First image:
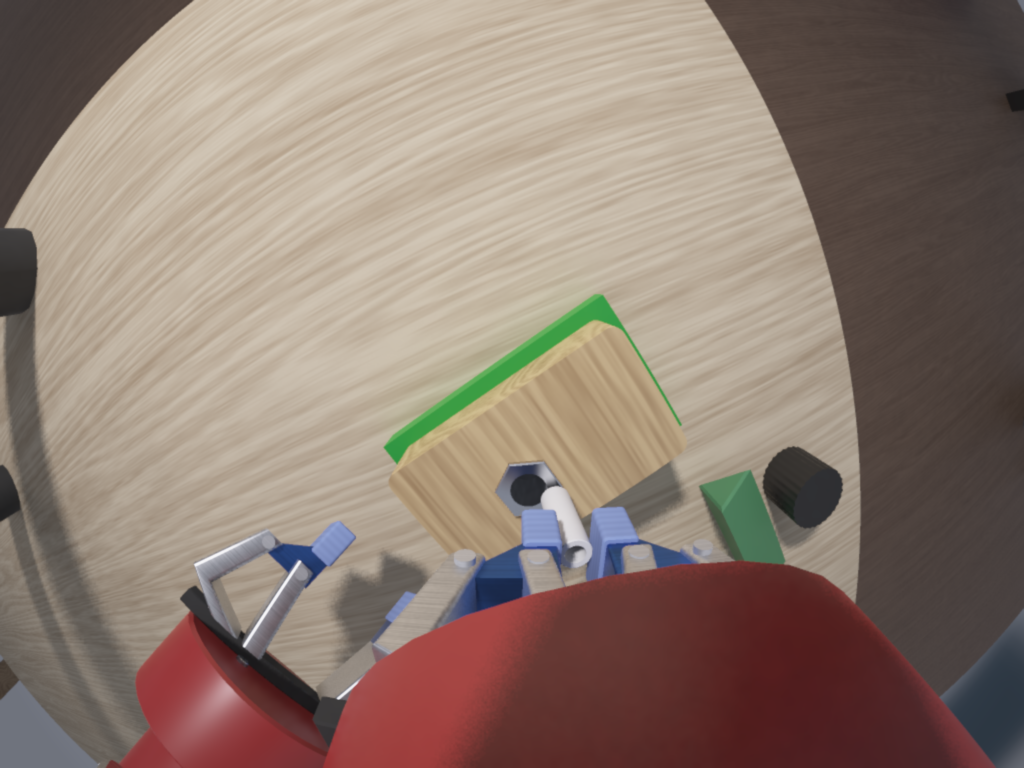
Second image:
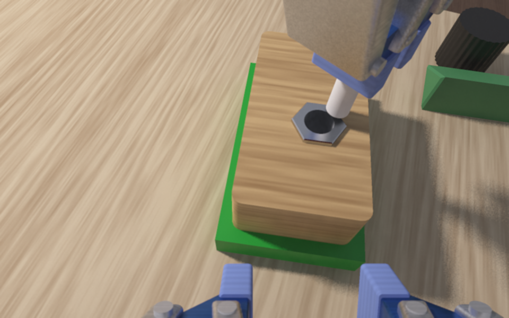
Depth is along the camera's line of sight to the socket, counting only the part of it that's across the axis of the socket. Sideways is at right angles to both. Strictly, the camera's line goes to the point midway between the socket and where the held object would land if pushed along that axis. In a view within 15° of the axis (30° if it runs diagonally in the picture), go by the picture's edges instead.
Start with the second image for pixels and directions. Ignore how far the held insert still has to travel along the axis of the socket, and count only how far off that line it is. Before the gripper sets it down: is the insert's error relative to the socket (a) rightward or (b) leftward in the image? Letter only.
a
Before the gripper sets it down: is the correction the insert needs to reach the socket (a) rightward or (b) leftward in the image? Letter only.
b
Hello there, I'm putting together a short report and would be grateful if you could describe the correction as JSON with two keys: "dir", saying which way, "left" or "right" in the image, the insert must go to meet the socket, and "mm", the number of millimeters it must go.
{"dir": "left", "mm": 5.1}
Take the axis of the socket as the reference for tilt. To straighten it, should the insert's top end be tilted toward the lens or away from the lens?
Toward the lens, 4 degrees.
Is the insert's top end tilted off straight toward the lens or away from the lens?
Away from the lens, 4 degrees.
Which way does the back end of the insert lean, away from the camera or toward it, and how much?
Away from the camera, 4 degrees.
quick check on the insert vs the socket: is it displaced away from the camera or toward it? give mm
away from the camera, 7.1 mm
